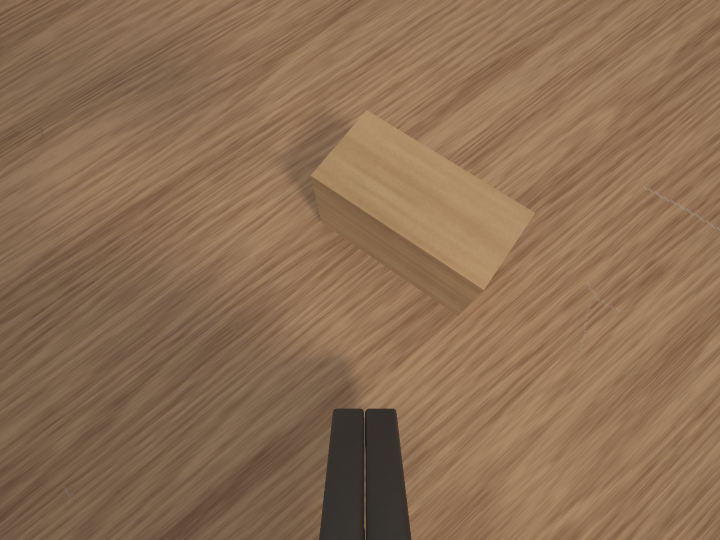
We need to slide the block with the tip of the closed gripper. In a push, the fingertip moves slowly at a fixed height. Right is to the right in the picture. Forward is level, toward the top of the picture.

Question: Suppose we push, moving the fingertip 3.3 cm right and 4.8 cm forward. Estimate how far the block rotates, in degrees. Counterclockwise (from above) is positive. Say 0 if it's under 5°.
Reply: 35

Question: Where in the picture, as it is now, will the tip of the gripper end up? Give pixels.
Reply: [486, 255]

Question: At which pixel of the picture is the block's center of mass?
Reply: [414, 218]

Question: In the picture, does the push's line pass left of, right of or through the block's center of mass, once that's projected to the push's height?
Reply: Right of it

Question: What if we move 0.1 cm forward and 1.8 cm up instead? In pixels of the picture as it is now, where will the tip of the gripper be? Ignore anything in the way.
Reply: [364, 448]

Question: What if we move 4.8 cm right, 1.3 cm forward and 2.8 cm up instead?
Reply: [620, 381]

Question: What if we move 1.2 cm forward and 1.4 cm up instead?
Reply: [364, 394]
